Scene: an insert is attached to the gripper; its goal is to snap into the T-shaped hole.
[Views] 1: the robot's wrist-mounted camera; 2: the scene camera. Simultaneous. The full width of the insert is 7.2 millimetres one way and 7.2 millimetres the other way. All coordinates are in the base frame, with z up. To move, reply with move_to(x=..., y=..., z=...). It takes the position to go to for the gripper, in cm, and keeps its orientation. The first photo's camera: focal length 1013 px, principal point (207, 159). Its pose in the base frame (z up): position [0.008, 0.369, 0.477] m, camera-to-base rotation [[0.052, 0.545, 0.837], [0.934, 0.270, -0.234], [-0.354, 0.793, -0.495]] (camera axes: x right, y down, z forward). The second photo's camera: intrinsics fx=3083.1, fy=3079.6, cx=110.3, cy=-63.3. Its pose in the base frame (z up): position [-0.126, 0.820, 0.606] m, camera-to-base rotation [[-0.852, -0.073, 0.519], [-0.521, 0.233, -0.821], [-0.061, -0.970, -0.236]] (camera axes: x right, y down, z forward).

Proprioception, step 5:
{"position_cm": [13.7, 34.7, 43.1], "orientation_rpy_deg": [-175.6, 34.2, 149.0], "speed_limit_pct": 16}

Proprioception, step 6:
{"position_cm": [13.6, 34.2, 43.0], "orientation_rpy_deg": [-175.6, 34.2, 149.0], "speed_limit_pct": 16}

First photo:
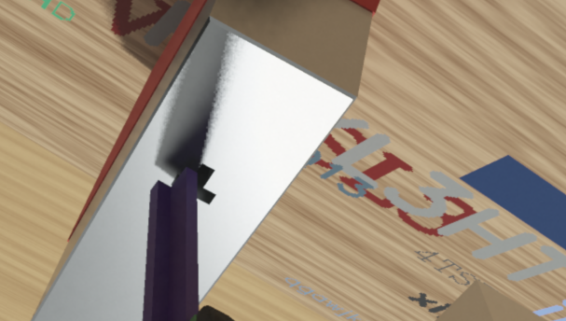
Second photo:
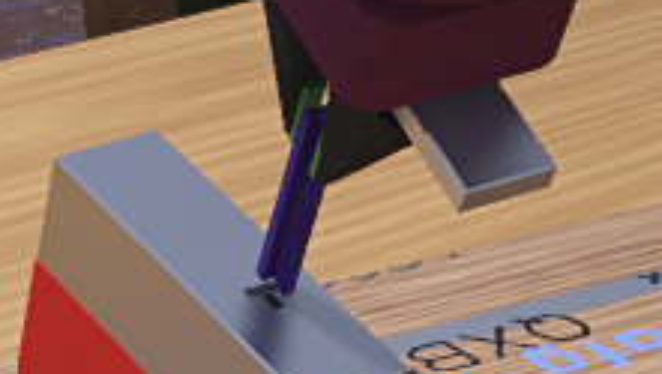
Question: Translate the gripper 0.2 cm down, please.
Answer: move_to(x=13.6, y=34.2, z=42.8)
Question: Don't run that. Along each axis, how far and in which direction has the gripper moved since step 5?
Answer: [-0.1, -0.5, -0.1]
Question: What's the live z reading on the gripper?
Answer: 43.0 cm
